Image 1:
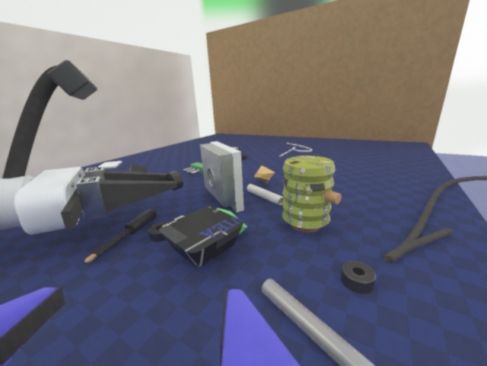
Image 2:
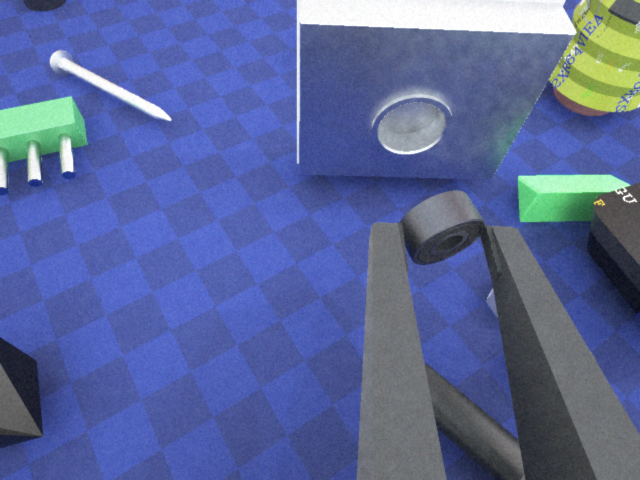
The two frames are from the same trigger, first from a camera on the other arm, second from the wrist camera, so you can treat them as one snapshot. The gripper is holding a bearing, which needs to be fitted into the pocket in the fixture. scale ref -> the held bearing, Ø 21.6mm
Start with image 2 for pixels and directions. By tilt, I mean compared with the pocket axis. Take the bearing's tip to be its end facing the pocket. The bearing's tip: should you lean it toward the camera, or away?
away

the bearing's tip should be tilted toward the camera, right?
no

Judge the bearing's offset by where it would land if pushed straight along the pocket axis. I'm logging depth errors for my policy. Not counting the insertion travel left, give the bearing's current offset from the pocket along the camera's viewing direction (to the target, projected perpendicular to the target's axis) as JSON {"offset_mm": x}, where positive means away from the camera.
{"offset_mm": -5.1}

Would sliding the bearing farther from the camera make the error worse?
No

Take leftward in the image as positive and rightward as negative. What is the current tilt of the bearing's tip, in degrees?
18°
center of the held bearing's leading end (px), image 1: (178, 179)
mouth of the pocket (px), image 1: (210, 177)
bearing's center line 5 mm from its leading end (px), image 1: (174, 180)
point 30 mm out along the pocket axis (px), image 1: (187, 182)
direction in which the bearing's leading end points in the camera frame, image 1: [0.69, -0.32, 0.65]
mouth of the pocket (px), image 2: (411, 129)
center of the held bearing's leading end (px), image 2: (432, 215)
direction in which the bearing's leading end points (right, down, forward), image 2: [-0.34, -0.82, 0.46]
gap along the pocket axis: 39.9 mm
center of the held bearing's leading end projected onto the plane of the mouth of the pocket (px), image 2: (415, 117)
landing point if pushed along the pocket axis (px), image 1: (210, 173)
